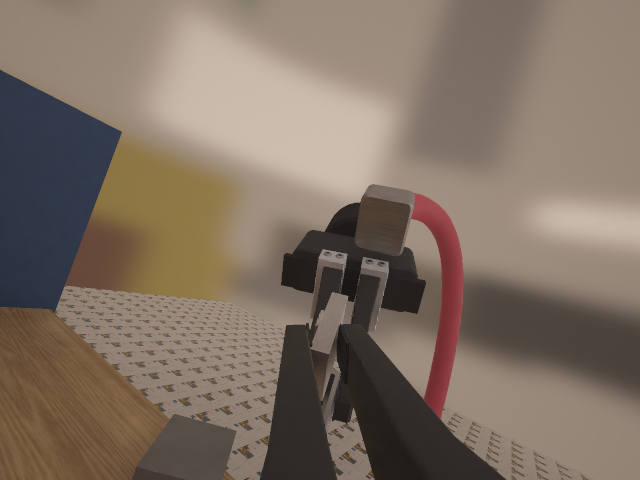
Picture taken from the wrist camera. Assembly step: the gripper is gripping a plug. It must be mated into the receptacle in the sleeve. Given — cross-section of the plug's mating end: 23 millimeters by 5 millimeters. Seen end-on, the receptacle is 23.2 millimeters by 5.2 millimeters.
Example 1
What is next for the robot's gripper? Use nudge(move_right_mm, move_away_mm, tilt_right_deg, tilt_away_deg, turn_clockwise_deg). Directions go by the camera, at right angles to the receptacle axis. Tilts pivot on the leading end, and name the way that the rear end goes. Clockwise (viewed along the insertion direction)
nudge(0.1, 0.0, 0, 0, 0)
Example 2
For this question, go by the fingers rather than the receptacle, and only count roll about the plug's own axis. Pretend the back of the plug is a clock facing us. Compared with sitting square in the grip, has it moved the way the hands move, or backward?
It has moved the way the hands move, 21°.
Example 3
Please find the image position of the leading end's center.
(324, 369)
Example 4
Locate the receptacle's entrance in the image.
(321, 398)
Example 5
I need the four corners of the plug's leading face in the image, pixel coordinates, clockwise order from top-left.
(326, 342), (339, 345), (322, 402), (306, 397)
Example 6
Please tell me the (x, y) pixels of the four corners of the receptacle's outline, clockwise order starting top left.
(322, 370), (335, 374), (318, 431), (304, 426)
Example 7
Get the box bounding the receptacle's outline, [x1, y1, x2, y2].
[304, 370, 335, 431]
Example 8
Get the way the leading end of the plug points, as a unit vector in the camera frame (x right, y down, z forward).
[-0.07, 0.83, 0.55]
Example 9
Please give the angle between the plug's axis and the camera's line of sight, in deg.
36
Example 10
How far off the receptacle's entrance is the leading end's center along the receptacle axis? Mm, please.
17.4 mm
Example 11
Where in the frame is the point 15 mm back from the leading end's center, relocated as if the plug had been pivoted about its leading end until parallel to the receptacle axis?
(328, 339)
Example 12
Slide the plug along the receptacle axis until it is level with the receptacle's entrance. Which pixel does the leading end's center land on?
(320, 398)
